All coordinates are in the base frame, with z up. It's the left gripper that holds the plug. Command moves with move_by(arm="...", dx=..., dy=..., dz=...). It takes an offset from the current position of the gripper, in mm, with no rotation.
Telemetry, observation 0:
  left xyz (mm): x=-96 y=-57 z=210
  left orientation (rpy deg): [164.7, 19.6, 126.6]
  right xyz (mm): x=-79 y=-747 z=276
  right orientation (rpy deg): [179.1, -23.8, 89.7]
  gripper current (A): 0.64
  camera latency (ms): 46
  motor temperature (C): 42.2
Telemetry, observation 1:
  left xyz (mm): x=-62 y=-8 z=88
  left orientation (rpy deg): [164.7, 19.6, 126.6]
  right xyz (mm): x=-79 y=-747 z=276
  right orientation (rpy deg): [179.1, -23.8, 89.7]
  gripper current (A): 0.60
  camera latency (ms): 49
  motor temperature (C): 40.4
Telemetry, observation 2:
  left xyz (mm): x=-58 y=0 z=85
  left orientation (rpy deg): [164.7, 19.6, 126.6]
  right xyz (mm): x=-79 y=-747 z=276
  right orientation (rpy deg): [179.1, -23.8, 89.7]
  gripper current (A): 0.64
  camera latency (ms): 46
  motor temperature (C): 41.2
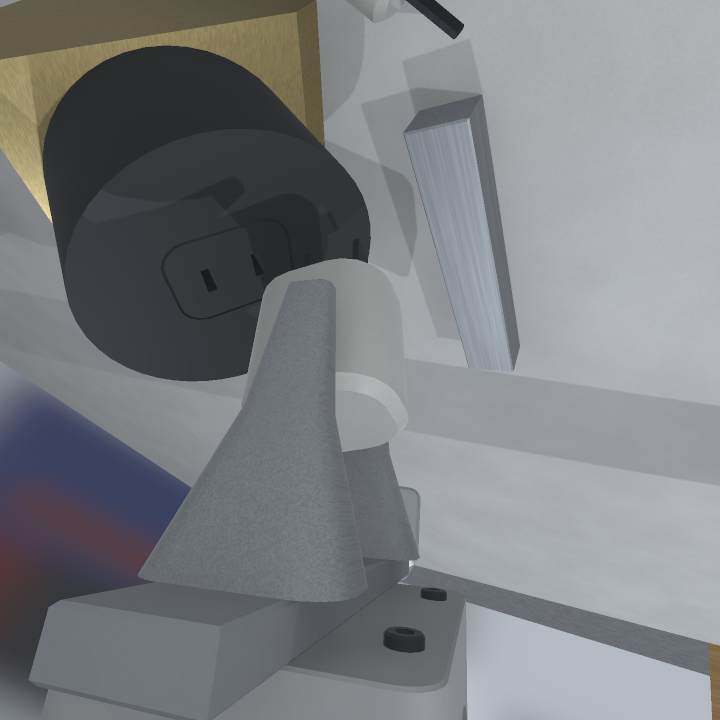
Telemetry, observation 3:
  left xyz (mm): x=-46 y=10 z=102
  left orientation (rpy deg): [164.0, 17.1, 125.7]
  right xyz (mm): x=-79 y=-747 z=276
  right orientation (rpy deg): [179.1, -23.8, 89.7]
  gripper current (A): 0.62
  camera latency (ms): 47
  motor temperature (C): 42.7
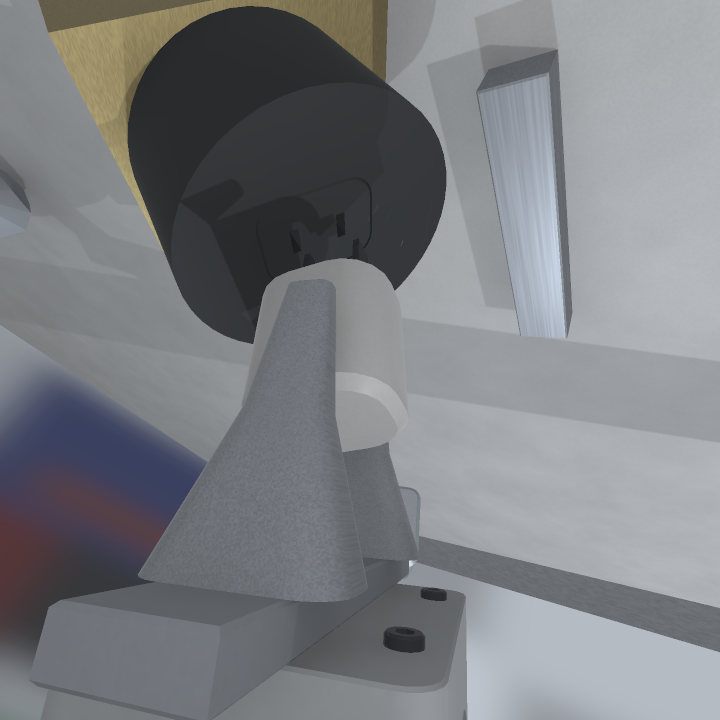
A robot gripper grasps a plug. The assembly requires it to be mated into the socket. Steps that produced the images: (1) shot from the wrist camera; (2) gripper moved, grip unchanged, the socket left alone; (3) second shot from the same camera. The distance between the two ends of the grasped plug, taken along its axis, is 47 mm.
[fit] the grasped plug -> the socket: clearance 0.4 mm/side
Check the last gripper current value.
0.62 A

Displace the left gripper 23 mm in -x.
move_by(arm="left", dx=-23, dy=0, dz=0)
